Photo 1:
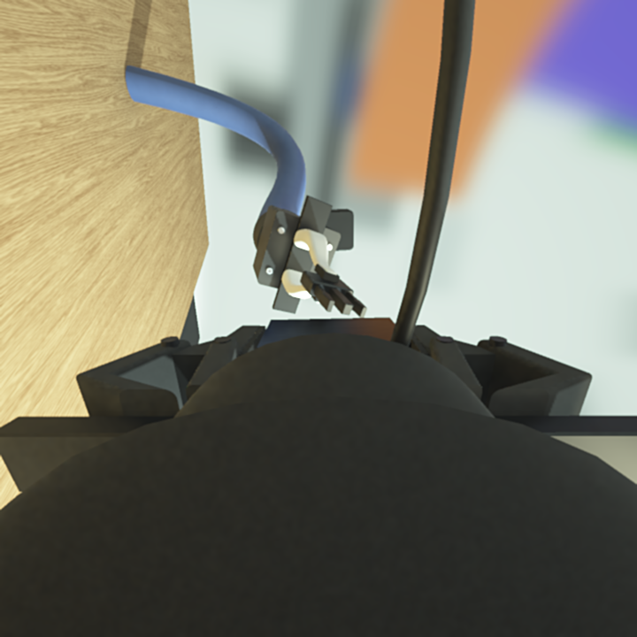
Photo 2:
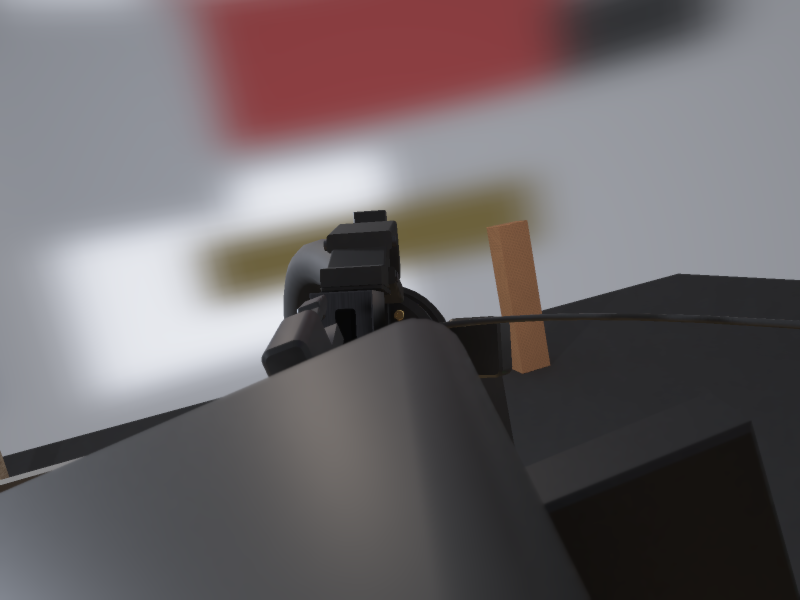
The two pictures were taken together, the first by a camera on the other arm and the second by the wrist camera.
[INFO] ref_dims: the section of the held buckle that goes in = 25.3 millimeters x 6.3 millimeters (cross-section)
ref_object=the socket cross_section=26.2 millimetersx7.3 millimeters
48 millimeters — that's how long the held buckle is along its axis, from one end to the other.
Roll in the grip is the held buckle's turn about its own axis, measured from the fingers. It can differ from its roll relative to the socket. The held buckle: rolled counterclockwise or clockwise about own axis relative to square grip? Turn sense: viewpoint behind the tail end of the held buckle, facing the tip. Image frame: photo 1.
clockwise
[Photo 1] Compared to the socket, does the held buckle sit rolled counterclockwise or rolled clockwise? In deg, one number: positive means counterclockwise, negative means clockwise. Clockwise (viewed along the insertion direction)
18
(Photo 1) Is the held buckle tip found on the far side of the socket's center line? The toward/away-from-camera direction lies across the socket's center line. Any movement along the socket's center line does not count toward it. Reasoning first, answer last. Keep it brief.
Photo 1: tip at (347, 309), socket at (342, 339)
Photo 2: tip at (330, 334), socket at (346, 346)
Let g be the gap along the axis, d the offset away from photo 1's camera, and s the offset to the right in photo 1
s ≈ 6.4 mm
In photo 1 it looks 14.7 mm out along the axis: 0.39 g - 0.92 d + 0.07 s = 14.7
In photo 2 it looks 3.4 mm out along the axis: 0.23 g + 0.81 d - 0.53 s = 3.4
Solving: g = 33.7 mm, d = -1.2 mm
Answer: no
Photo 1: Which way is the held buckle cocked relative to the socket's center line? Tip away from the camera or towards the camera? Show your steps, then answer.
Tip at (347, 309)
30 mm back along its center line: (329, 290)
If it were straight, that would be at (342, 296)
The difference has a component of 10.7 px towards the camera
At about 1.56 px/mm, that's 10.7 / 1.56 = 6.9 mm
Its tail end leans asin(6.9 / 30) = 13° that way, so its tip points away from the camera
Answer: away
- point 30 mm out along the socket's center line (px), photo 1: (337, 317)
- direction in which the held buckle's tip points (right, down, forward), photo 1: [0.33, 0.45, -0.83]
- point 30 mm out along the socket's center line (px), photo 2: (323, 354)
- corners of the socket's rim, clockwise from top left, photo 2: (334, 309), (355, 308), (358, 384), (338, 384)
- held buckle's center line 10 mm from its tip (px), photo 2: (327, 346)
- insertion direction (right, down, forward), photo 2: [0.12, 0.01, 0.99]
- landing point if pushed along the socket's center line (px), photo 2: (354, 329)
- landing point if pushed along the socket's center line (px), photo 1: (356, 332)
